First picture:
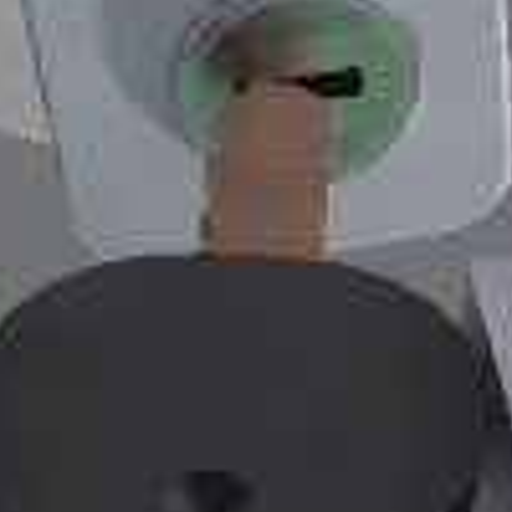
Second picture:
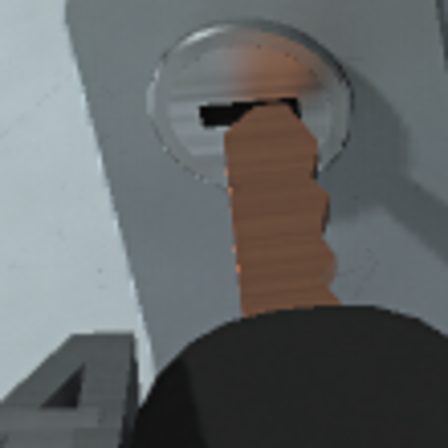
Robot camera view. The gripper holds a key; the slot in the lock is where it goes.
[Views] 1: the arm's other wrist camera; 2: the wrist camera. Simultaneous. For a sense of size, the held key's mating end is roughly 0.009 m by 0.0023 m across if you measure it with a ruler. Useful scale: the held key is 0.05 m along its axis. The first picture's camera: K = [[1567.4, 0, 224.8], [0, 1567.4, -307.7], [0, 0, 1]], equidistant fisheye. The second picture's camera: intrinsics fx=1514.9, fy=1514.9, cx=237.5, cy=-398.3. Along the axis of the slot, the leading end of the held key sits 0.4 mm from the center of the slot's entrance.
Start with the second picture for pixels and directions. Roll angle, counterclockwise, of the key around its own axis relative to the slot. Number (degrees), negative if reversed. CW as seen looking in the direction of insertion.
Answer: -7.4

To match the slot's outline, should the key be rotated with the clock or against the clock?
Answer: against

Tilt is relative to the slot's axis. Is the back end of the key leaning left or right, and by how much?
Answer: Right, 10.3°

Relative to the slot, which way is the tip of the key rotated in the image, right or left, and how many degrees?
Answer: Left, 10.3 degrees

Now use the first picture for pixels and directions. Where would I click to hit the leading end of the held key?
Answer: (274,97)

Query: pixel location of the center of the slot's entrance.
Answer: (300,90)

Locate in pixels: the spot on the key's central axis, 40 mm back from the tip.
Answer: (217,463)

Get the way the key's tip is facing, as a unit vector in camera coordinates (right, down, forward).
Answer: [0.10, -0.24, 0.97]

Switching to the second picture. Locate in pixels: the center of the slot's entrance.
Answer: (249,112)

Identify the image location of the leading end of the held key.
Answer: (270,114)

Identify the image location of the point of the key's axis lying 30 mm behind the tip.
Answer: (313,405)

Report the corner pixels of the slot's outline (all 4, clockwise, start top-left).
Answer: (198,105), (297,96), (302,119), (203,127)

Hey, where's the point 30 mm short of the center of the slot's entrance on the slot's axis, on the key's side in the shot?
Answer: (214,388)

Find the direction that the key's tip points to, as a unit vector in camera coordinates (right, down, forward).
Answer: [-0.08, -0.40, 0.91]

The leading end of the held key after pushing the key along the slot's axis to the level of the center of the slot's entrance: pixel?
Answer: (271,111)

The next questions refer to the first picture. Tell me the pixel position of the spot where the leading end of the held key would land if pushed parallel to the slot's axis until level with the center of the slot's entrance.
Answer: (273,93)

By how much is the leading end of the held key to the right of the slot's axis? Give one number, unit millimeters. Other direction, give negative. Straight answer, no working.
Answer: -1.9

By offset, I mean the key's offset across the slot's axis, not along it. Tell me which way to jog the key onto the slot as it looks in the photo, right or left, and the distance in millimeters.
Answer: Right, 1.9 millimeters
